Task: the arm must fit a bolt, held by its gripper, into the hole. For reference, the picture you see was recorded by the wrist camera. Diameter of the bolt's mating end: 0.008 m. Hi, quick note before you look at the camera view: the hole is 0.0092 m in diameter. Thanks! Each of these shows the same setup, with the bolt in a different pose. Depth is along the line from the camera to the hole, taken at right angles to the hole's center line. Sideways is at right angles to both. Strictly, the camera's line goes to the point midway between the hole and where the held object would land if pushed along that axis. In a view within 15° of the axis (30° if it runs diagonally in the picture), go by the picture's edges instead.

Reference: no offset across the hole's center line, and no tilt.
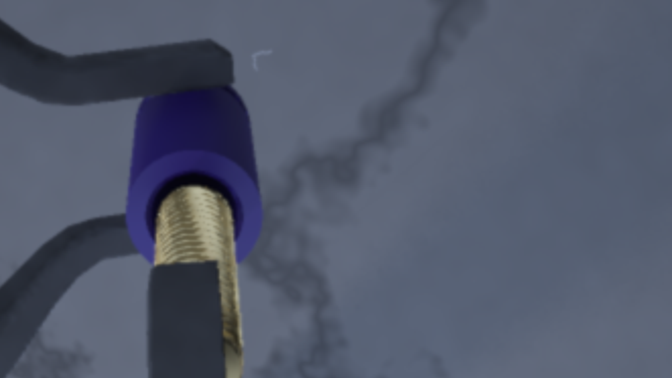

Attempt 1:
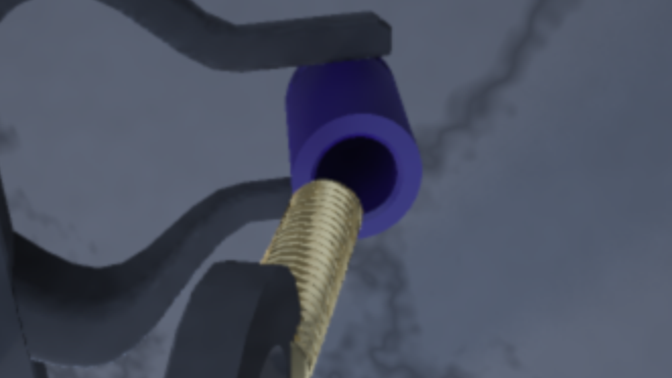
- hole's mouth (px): (356, 179)

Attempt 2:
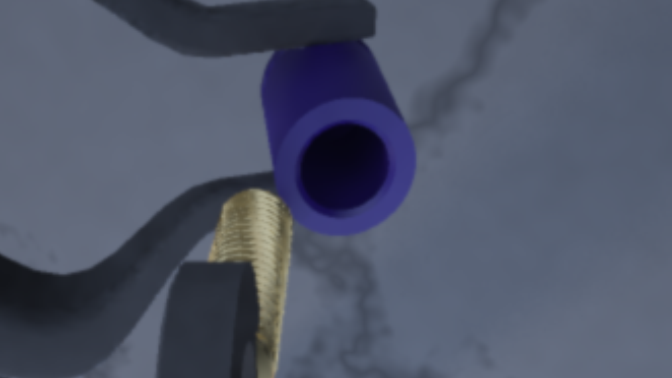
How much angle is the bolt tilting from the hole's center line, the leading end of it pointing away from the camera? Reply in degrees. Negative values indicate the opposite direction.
+3
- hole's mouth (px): (345, 170)

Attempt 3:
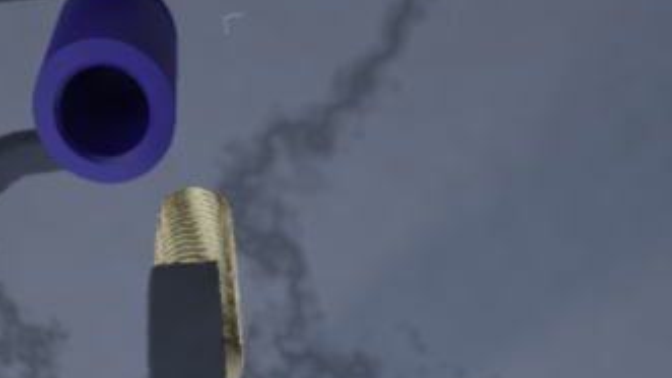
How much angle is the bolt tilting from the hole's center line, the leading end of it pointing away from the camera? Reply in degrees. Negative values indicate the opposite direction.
0
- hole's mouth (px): (104, 114)

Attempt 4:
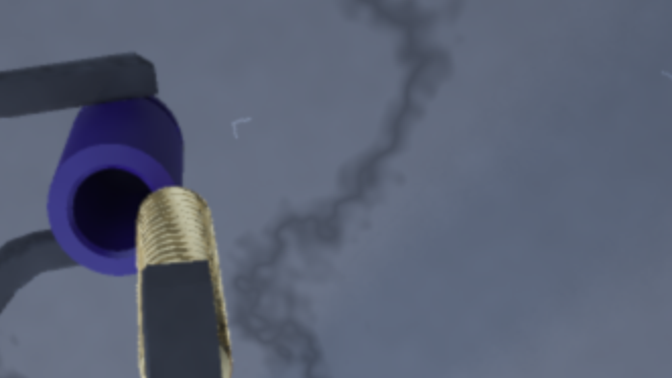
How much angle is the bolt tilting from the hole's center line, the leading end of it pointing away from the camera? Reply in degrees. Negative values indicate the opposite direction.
-5
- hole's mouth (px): (114, 212)

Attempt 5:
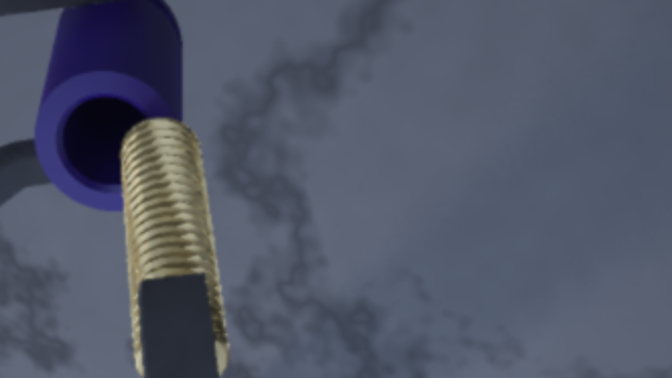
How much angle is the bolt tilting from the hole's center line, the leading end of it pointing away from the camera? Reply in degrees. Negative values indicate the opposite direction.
-9
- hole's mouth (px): (109, 145)

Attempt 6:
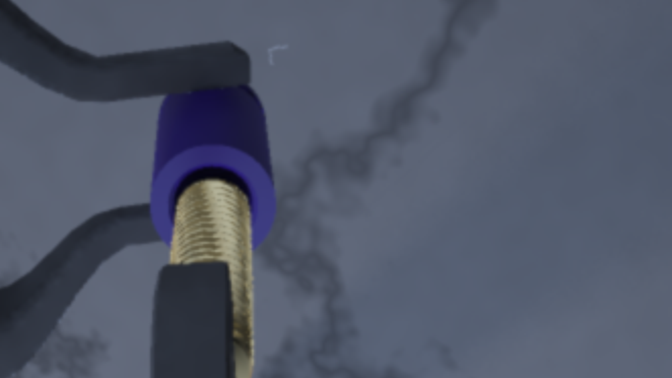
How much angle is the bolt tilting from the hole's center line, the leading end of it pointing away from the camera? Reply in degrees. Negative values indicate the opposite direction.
-1
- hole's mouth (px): (213, 207)

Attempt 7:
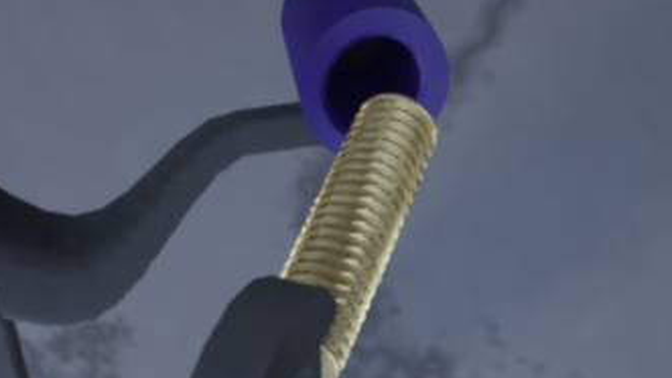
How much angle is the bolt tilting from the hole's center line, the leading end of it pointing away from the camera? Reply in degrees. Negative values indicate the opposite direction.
-8
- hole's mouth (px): (374, 88)
